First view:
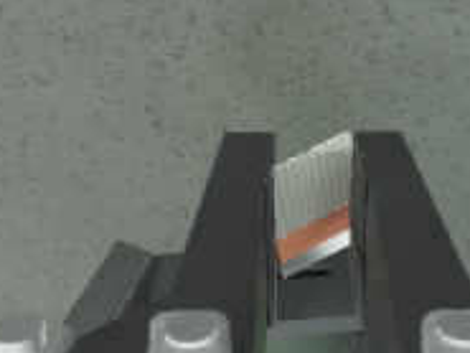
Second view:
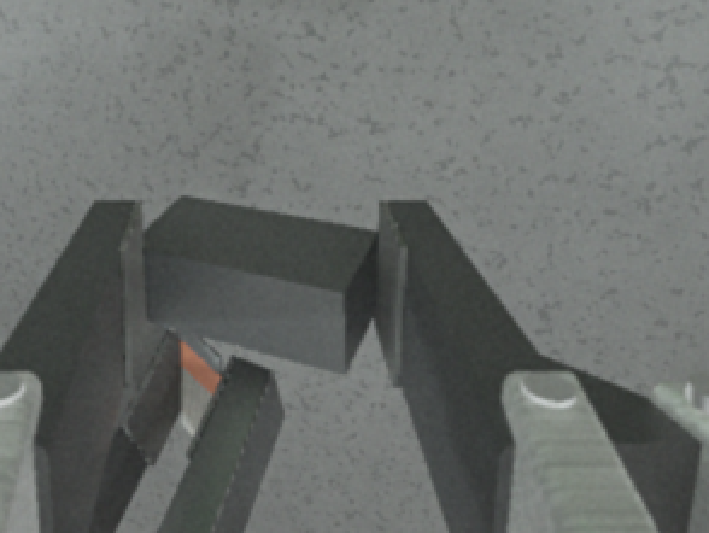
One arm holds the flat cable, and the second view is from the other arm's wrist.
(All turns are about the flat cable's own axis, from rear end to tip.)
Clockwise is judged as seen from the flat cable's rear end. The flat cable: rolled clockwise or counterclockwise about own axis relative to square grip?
counterclockwise
